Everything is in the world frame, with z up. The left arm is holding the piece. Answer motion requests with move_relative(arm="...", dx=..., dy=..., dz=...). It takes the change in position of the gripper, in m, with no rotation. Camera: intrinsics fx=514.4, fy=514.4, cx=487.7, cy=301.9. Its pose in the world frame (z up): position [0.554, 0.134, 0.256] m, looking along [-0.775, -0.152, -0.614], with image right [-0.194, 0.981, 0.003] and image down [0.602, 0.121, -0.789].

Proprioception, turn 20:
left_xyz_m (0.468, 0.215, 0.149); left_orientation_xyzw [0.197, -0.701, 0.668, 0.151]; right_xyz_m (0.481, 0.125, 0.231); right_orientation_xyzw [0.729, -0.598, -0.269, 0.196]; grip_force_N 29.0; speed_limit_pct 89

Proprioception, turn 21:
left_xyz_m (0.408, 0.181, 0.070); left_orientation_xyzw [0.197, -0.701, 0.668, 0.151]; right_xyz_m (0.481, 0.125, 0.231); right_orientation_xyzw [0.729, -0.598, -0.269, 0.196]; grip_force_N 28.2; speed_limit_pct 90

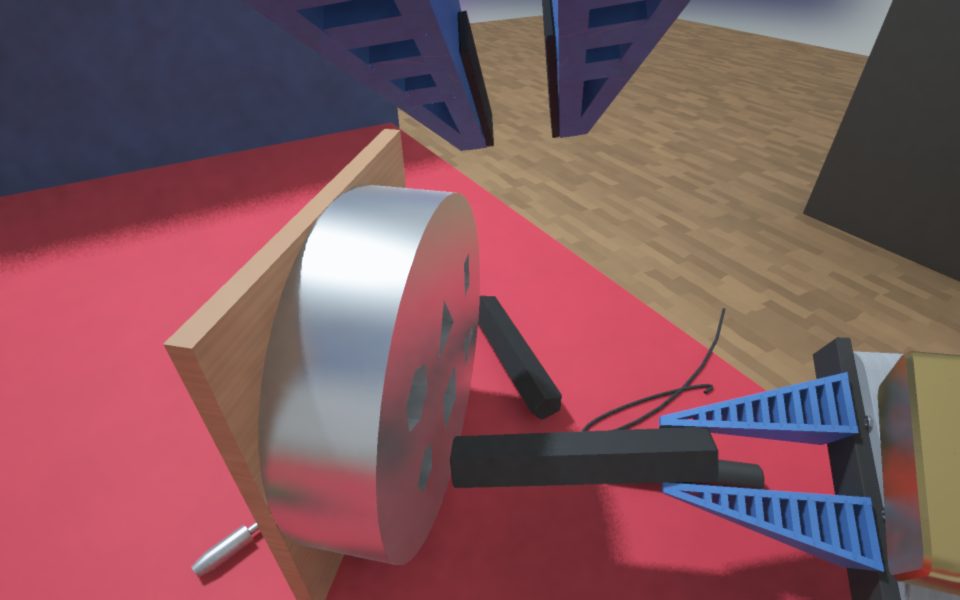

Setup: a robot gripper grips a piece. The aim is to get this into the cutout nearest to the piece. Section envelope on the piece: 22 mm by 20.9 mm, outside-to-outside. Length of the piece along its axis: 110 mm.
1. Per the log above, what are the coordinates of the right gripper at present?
(0.481, 0.125, 0.231)
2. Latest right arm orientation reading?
[0.729, -0.598, -0.269, 0.196]
